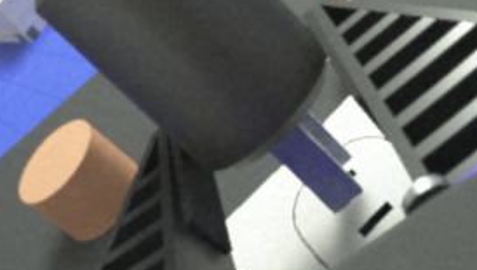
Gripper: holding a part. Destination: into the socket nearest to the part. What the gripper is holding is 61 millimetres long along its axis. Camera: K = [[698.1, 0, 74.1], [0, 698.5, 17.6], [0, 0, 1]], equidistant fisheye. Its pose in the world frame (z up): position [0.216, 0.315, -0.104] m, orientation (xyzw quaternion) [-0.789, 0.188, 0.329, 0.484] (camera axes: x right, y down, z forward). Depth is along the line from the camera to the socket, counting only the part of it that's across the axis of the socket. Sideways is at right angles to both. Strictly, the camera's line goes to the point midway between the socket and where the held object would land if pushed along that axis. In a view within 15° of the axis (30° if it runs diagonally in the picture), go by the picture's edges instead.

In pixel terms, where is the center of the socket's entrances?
(357, 201)

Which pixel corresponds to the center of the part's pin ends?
(344, 183)

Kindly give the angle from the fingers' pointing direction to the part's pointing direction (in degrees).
107

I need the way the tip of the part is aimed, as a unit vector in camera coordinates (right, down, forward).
[0.73, 0.68, 0.01]

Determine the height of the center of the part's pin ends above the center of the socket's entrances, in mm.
6.6

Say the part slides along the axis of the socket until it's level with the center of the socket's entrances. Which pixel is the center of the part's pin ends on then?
(362, 202)

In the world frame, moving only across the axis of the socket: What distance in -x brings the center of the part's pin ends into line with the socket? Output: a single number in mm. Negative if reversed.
0.7

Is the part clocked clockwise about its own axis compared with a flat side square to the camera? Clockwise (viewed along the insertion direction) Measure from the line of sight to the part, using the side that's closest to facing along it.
yes

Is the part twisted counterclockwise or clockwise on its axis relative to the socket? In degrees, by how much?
14° clockwise

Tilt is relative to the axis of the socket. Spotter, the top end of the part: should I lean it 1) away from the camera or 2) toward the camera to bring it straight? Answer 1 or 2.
2

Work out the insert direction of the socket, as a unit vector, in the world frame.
[0.00, 0.00, -1.00]

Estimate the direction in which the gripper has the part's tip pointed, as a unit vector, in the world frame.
[0.10, -0.29, -0.95]

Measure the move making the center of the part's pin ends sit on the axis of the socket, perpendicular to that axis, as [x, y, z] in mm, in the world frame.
[-0.7, 1.0, 0.0]
